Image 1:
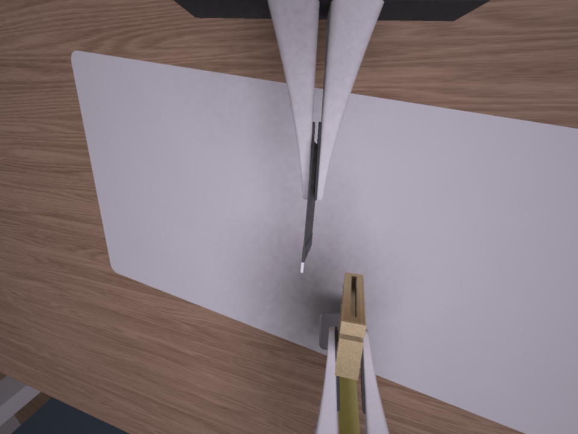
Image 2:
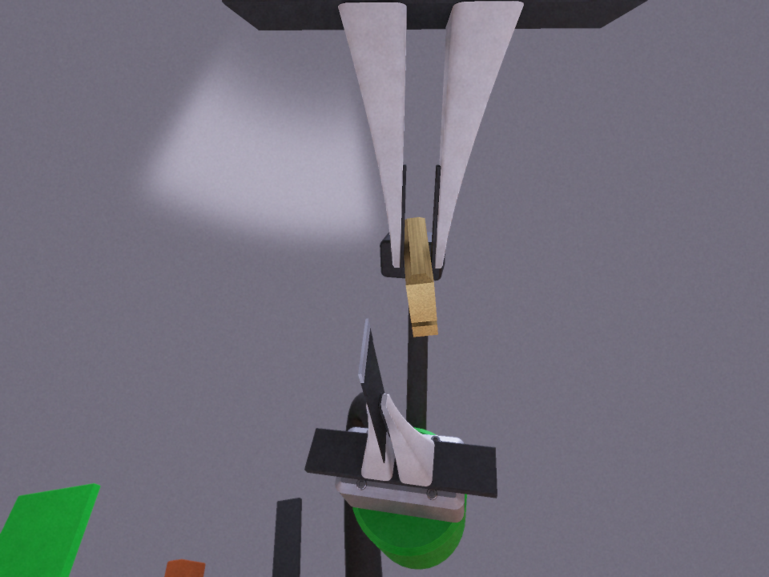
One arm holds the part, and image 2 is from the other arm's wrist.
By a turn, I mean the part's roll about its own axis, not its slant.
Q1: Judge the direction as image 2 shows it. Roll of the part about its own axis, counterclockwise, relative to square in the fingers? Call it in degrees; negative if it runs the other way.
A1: 8
